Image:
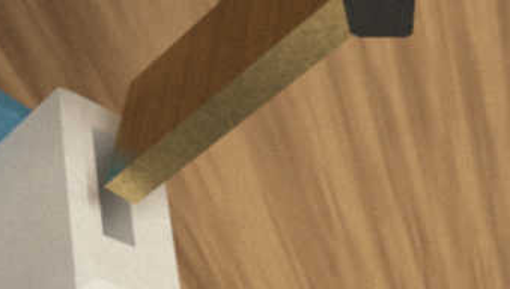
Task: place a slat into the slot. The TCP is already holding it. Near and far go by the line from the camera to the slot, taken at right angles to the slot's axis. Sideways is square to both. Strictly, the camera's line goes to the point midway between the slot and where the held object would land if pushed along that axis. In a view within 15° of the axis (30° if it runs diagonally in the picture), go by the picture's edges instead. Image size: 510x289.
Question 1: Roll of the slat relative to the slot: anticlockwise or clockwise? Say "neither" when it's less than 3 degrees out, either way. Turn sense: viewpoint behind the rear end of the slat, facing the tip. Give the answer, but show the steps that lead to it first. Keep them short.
Across its tip, its midline runs from (116, 133) to (146, 152)
Matched to the slot, that would run from (116, 136) to (147, 149)
So it's rolled about 12° clockwise
Answer: clockwise
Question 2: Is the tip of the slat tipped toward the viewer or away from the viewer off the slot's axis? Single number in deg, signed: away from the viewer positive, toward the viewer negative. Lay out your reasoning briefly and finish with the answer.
If it were straight, the slat would be seen about 56° from end-on
It's seen about 47° from end-on
Its rear end leans 56 - 47 = 9° toward the viewer, so its tip points away from the viewer
Answer: 9
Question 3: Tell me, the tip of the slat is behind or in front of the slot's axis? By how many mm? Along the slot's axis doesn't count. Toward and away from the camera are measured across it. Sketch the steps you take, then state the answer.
Tip at (131, 143), slot at (113, 185)
Gap along the axis ≈ 9.6 mm
Pushed straight in, it lands at (93, 176)
Its miss has a component of 7.5 px toward the viewer
Scale that way ≈ 3.7 px/mm
Offset = 7.5 / 3.7 = 2.0 mm
Answer: in front, 2.0 mm
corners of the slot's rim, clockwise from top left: (91, 125), (122, 140), (135, 247), (102, 234)
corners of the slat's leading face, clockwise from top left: (128, 84), (157, 103), (135, 205), (103, 187)
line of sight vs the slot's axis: 54 degrees
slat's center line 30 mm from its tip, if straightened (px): (264, 28)
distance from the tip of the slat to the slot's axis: 3.6 mm
